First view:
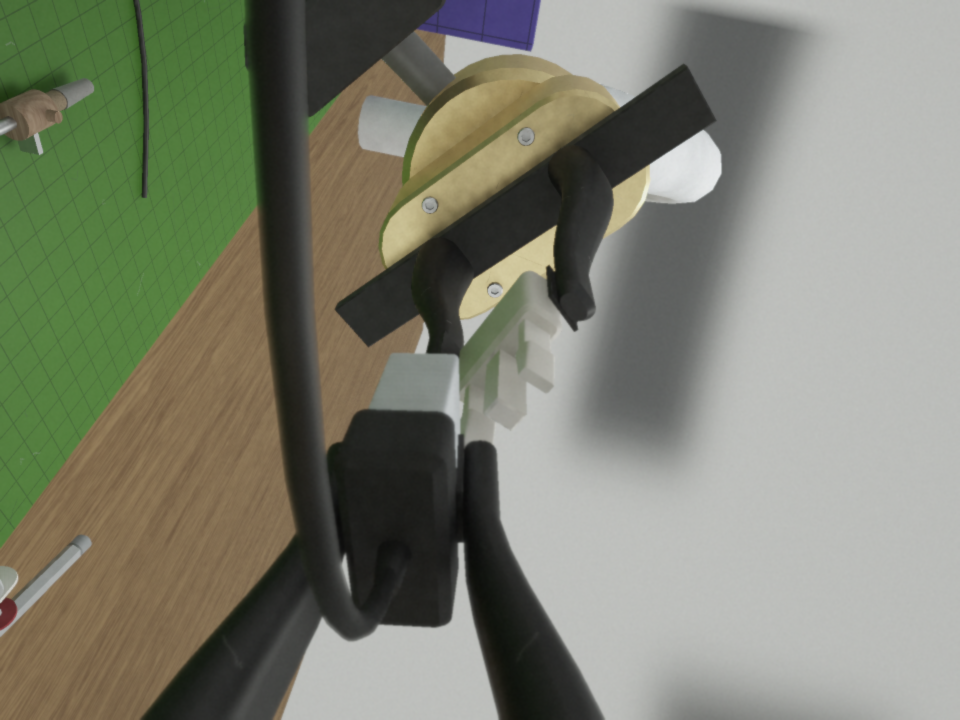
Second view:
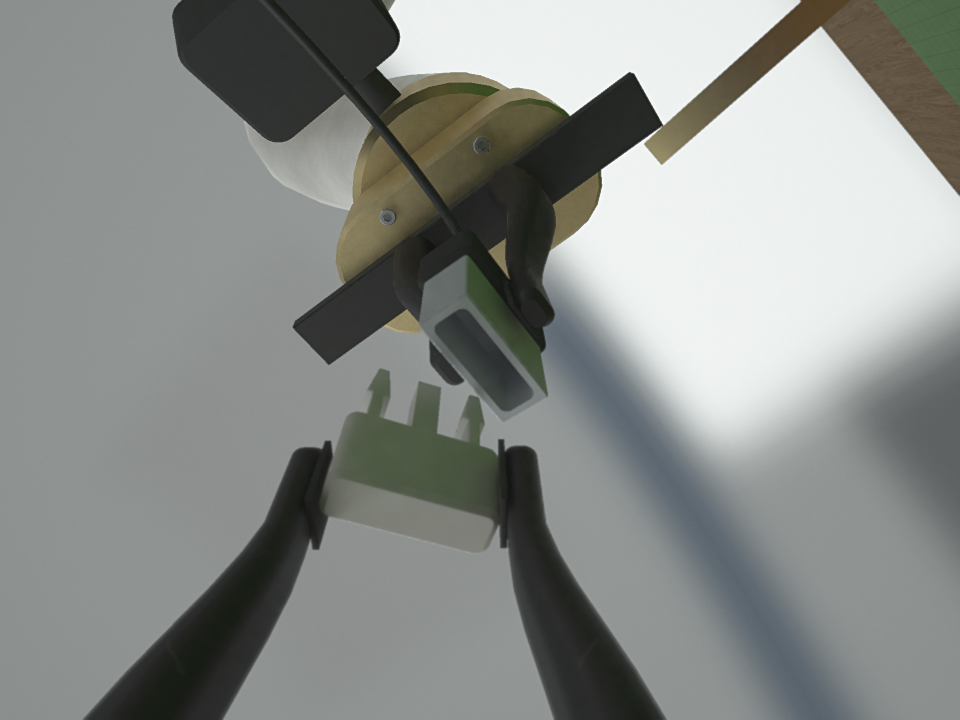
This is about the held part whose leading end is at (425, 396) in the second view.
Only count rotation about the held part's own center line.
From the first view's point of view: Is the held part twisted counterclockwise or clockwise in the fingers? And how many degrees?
Counterclockwise, 19.4 degrees

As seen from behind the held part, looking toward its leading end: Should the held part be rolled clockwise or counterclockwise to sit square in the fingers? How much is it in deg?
Counterclockwise, 19.4 degrees

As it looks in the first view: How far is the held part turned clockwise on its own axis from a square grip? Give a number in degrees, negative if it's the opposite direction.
-19.4
